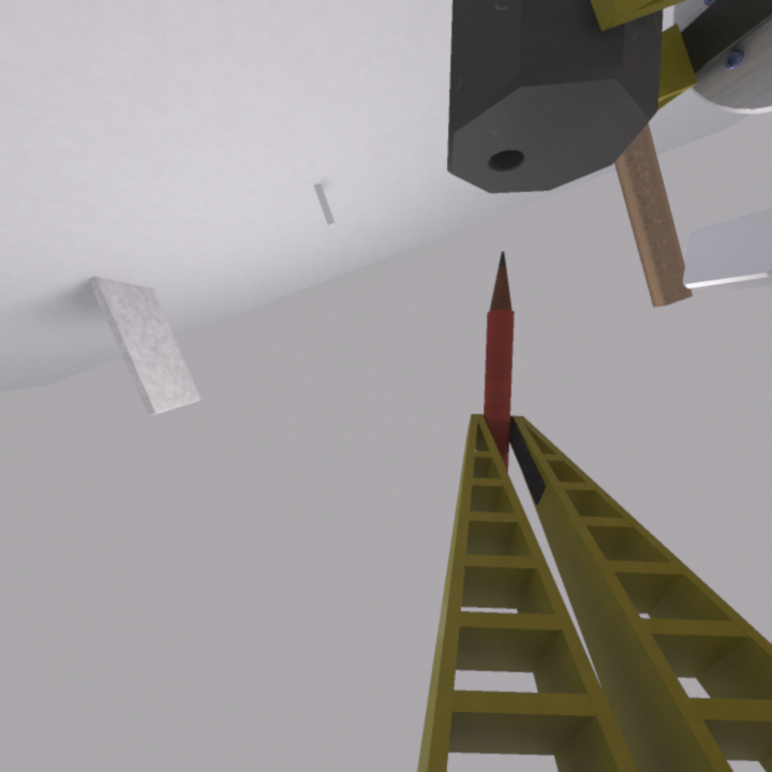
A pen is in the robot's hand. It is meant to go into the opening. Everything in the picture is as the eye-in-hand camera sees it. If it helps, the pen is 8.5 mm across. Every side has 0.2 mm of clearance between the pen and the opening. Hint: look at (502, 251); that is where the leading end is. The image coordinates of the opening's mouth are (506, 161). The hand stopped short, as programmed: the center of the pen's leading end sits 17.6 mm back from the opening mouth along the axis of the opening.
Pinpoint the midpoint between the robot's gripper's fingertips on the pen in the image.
(494, 423)
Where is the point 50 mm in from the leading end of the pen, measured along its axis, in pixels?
(497, 405)
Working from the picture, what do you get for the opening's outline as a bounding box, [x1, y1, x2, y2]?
[489, 151, 524, 170]
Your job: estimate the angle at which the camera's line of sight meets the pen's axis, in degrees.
72°
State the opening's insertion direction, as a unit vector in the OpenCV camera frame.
[0.03, -1.00, -0.04]
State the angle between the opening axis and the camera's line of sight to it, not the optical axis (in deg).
61°
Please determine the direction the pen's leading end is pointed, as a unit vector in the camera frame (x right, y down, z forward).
[0.02, -1.00, -0.04]
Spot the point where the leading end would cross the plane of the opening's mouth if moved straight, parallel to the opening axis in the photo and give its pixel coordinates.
(504, 196)
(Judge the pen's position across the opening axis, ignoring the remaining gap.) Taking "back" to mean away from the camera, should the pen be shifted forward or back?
forward
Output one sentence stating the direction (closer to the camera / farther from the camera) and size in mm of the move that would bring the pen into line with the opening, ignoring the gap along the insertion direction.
Move it 19.8 mm closer to the camera.
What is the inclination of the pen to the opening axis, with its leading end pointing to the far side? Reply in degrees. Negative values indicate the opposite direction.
0
